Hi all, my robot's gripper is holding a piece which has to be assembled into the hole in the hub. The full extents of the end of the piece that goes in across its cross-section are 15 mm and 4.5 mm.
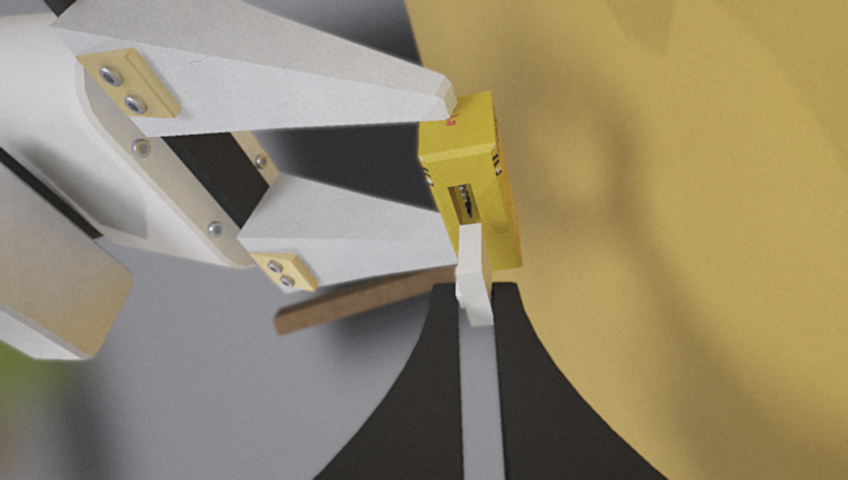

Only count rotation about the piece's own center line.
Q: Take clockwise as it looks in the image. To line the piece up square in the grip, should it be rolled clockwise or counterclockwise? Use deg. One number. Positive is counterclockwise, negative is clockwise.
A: -11
